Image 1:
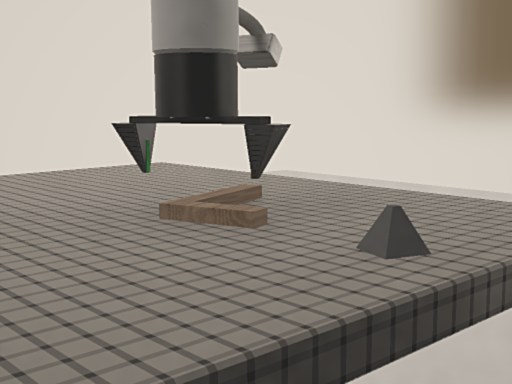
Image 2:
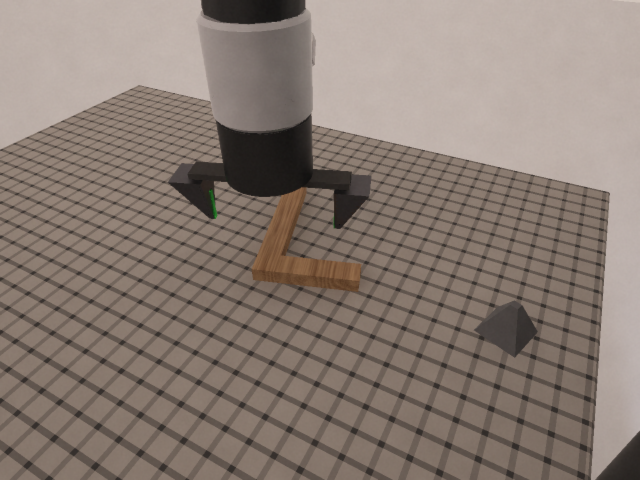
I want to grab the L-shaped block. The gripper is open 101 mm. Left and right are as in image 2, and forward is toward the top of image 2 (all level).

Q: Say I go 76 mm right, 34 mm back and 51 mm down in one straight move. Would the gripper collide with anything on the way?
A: Yes
